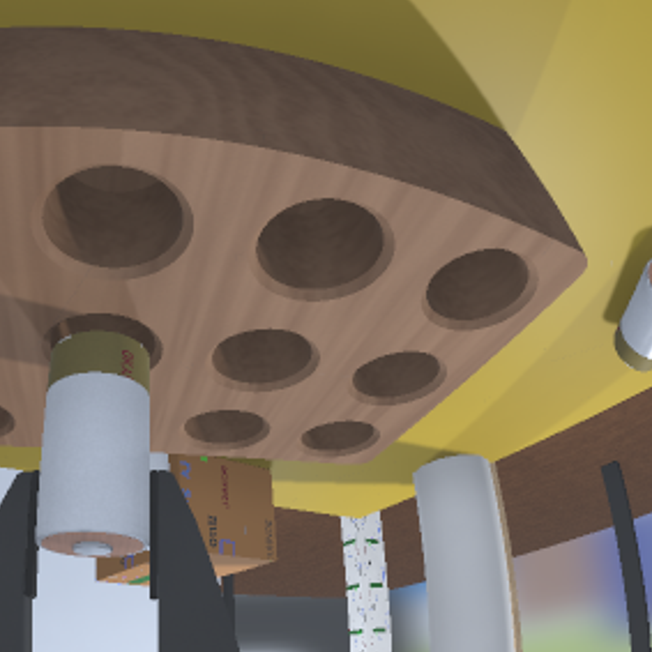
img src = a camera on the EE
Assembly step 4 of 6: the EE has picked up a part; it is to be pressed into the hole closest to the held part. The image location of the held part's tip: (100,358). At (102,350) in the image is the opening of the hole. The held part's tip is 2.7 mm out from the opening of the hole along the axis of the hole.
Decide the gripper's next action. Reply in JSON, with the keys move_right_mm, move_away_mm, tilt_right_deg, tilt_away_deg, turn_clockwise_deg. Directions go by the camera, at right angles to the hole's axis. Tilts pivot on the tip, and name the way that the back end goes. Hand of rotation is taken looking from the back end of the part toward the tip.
{"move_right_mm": 0.4, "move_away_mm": 0.0, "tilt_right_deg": 0, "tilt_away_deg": 0, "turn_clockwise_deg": 0}
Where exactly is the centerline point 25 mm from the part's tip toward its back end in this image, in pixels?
(95,445)
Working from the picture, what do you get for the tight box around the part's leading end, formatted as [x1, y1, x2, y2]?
[51, 329, 149, 384]
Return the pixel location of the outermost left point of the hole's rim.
(49,348)
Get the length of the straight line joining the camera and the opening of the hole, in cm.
14.2 cm
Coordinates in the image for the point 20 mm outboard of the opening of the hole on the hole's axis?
(98,417)
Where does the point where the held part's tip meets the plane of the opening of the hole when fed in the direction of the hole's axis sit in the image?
(100,350)
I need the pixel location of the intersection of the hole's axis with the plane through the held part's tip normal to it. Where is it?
(101,358)
